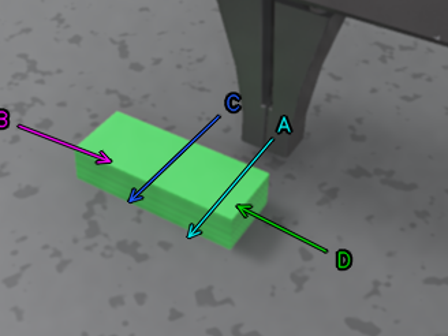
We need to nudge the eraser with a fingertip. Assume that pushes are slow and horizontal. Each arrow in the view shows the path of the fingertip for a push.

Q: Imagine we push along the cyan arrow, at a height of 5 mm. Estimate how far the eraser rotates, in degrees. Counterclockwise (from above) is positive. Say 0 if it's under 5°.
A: -54
